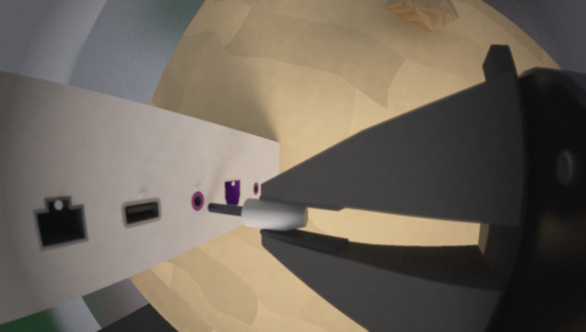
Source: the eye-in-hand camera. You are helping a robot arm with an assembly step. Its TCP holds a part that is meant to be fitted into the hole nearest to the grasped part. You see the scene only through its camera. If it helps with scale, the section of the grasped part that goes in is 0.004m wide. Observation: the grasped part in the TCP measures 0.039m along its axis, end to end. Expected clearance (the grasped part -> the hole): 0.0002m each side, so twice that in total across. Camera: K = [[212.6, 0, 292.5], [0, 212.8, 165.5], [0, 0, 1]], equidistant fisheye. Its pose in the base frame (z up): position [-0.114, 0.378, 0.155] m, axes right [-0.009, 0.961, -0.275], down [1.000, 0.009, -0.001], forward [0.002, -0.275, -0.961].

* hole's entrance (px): (197, 201)
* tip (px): (209, 207)
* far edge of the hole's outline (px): (201, 201)
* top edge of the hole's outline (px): (198, 195)
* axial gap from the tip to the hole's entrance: 1.3 mm
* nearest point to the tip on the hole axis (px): (200, 201)
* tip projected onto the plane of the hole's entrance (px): (207, 206)
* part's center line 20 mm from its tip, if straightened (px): (253, 212)
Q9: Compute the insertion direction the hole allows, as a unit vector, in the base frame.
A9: [0.00, -1.00, 0.00]
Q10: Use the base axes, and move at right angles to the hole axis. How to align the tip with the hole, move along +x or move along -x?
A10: -x
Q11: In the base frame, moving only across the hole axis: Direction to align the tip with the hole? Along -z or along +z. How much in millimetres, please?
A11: 5.6 mm +z
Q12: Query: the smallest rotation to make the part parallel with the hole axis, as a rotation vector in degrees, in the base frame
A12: [0, 0, 0]
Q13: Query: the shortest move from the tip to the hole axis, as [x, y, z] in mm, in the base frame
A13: [-3.2, 0.0, 5.6]
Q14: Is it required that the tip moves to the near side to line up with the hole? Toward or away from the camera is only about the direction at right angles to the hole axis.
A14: yes
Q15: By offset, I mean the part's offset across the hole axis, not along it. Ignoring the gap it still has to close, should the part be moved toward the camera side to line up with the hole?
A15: Yes
